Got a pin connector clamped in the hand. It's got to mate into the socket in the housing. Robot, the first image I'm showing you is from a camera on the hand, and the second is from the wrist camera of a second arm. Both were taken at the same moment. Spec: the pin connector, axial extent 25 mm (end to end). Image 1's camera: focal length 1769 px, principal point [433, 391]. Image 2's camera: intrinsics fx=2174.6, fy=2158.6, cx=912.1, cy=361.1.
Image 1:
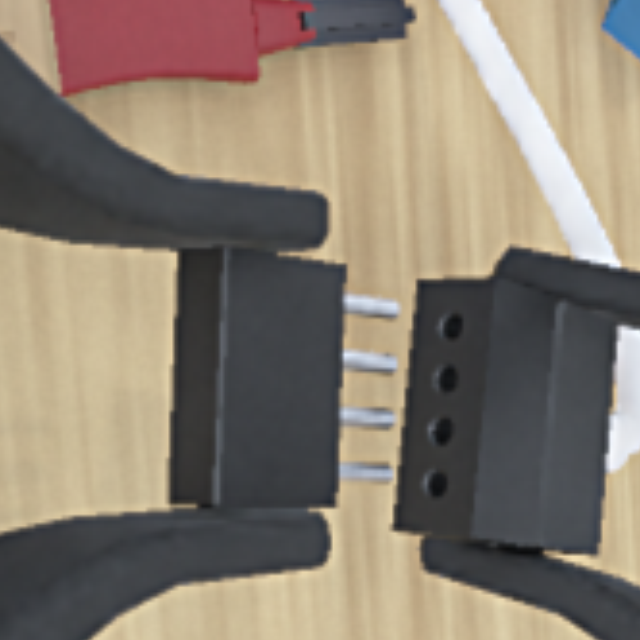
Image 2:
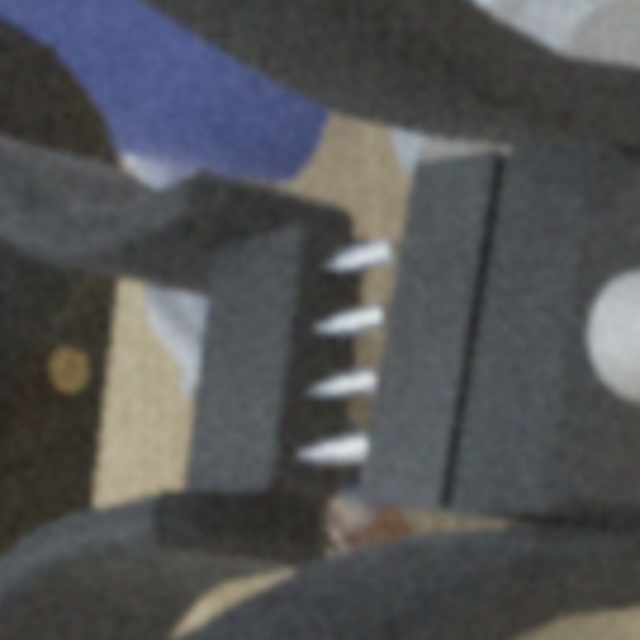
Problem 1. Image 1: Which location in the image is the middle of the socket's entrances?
[443, 404]
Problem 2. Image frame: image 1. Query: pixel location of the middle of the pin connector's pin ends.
[388, 391]
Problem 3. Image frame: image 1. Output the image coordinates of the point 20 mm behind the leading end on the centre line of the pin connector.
[236, 379]
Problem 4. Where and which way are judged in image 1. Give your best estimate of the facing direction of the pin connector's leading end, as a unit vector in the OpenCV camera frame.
[0.62, 0.05, 0.78]
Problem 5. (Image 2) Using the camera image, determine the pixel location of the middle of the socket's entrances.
[443, 343]
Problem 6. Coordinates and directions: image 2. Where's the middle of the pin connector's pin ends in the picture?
[386, 346]
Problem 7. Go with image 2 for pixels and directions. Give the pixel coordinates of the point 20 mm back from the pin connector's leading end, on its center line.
[257, 374]
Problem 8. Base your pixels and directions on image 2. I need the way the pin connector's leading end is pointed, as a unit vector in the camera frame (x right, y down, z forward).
[0.70, -0.11, -0.70]
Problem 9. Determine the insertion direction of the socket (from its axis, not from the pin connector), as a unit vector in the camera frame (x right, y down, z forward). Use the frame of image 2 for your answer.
[0.70, -0.01, -0.72]
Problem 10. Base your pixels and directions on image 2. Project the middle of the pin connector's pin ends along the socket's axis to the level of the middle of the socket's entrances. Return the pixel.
[445, 344]
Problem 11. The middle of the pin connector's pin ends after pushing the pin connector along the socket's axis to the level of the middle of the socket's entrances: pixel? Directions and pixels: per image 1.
[441, 404]
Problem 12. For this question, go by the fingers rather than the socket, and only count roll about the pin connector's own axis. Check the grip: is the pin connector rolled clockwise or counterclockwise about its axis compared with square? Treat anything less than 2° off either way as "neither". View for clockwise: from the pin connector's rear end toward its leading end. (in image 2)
neither
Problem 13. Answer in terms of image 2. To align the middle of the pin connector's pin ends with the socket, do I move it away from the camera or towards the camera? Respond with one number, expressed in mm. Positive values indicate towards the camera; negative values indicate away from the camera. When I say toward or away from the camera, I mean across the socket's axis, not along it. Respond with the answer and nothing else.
0.2
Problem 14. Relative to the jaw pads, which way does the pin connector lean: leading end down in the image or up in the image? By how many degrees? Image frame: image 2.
Down, 3°
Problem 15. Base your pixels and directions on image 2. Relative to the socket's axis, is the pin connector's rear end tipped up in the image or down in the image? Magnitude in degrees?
Down, 6°
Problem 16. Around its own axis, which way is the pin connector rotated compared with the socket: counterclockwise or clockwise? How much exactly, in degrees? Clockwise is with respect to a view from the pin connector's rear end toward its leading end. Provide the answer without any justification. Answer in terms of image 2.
0°
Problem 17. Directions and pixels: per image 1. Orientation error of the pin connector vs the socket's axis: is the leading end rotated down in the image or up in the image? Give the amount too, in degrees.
Up, 6°
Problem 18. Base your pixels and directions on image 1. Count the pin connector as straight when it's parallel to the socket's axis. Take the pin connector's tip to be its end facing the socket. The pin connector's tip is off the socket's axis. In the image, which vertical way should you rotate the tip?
Down
